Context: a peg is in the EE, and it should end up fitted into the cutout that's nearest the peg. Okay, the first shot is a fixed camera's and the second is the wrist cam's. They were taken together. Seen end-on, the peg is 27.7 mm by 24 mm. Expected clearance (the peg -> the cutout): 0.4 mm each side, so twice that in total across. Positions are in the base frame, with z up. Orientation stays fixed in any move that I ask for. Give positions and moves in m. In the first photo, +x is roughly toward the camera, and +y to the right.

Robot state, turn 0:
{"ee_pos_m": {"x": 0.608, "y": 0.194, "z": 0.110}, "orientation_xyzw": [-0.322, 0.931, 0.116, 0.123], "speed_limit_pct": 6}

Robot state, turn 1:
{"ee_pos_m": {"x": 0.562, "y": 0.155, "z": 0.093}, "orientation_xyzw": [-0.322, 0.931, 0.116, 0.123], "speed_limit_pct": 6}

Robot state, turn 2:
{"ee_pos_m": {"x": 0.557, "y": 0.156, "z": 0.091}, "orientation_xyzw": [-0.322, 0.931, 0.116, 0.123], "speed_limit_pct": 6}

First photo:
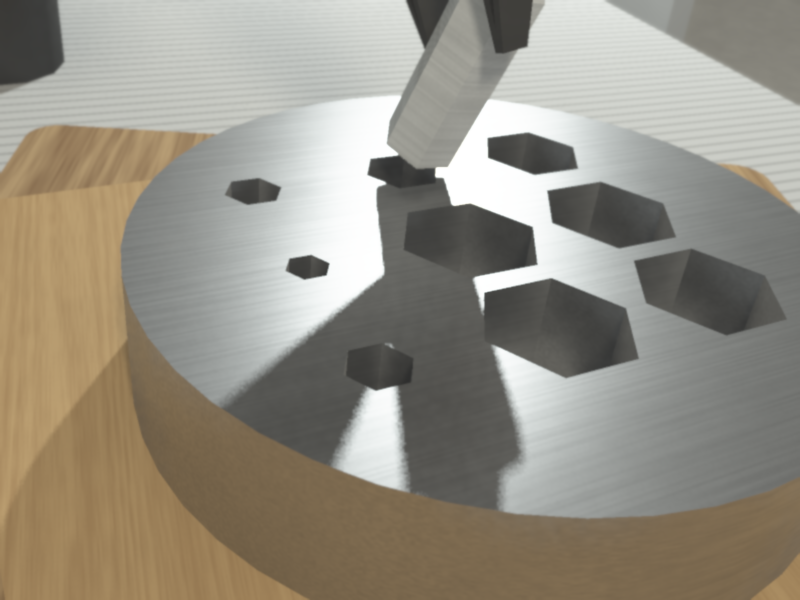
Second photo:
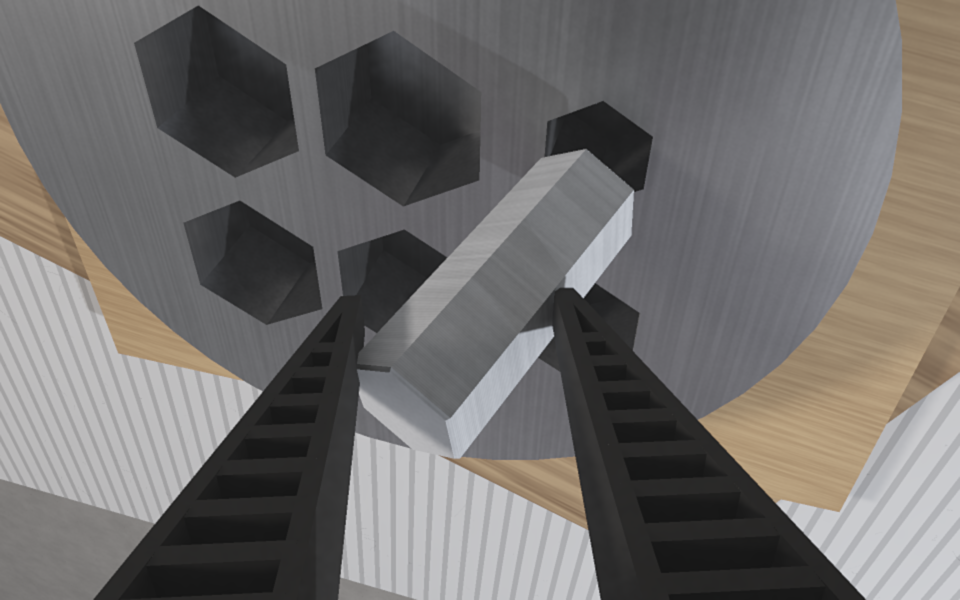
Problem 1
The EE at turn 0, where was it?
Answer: {"x": 0.608, "y": 0.194, "z": 0.110}
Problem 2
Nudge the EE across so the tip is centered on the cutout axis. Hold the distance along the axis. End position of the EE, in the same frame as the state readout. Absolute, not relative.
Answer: {"x": 0.560, "y": 0.152, "z": 0.091}
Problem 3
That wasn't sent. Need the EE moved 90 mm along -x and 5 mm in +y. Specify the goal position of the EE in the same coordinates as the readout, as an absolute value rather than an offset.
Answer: {"x": 0.467, "y": 0.161, "z": 0.091}
